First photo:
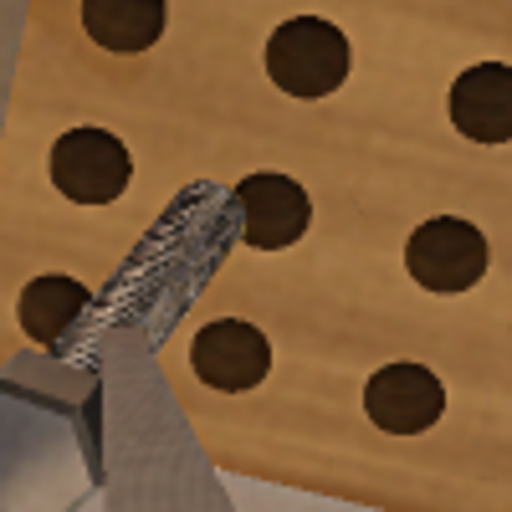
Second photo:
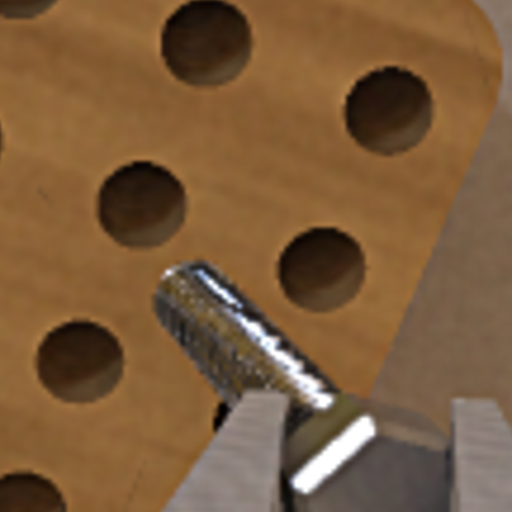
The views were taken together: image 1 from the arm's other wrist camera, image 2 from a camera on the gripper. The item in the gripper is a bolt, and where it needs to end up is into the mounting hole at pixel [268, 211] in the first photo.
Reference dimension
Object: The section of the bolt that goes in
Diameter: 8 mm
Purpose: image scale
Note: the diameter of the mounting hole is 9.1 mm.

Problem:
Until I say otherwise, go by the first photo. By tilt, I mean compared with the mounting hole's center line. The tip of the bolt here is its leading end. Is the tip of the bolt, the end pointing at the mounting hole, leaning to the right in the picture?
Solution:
Yes
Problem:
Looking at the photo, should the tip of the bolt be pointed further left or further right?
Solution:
It should be pointed further left.
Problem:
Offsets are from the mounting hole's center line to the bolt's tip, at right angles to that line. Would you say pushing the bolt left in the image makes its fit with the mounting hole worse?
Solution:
Yes
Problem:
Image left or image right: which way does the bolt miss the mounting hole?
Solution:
Image left
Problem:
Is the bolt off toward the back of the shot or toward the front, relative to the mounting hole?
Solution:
Toward the front
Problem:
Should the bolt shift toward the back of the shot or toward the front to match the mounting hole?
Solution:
Toward the back
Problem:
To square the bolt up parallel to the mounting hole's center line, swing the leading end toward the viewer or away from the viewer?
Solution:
Away
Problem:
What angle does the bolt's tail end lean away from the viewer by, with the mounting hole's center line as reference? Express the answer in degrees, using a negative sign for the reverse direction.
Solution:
+4
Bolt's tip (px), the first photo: (210, 213)
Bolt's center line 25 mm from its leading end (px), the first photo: (127, 322)
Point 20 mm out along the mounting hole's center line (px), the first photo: (253, 288)
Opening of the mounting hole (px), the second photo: (141, 205)
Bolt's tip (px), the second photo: (192, 297)
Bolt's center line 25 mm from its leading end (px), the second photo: (273, 388)
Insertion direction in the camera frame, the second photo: [-0.14, -0.33, 0.93]
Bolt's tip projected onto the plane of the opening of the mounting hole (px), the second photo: (183, 257)
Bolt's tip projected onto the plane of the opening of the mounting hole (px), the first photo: (222, 167)
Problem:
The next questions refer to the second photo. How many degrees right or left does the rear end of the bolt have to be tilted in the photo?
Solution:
12° left.
